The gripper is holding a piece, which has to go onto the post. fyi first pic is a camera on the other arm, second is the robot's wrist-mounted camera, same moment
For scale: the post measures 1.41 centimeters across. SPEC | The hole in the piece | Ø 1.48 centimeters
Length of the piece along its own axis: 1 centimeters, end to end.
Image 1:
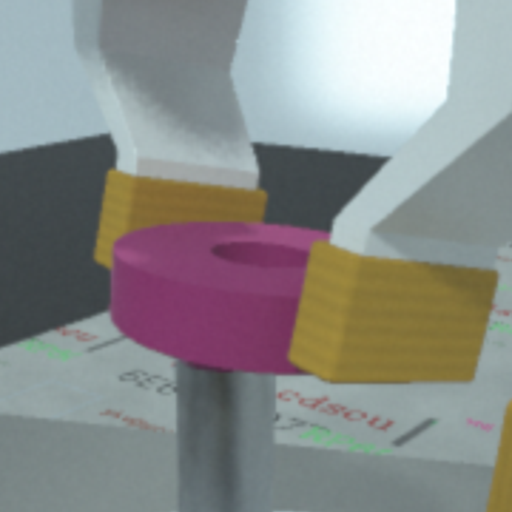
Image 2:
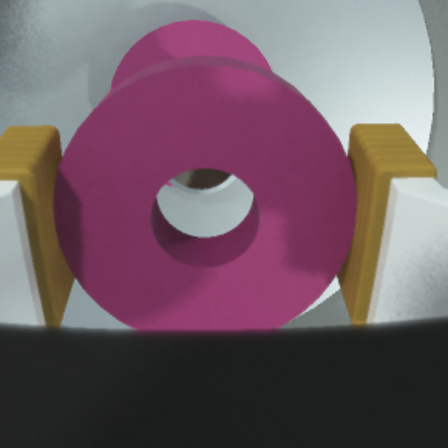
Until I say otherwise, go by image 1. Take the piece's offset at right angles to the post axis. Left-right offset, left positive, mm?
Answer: -5 mm
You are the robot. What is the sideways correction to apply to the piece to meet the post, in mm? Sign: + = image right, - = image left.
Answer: -5 mm
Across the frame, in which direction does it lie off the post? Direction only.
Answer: right
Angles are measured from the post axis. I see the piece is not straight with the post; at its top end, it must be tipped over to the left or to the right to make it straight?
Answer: It must be tipped to the left.
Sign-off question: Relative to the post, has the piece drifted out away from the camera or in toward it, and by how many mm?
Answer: Out away from the camera, 4 mm
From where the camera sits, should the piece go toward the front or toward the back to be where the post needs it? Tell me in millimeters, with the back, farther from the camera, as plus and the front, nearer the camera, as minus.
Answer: -4 mm
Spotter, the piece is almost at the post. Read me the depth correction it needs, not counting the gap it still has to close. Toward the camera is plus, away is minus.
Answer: +4 mm
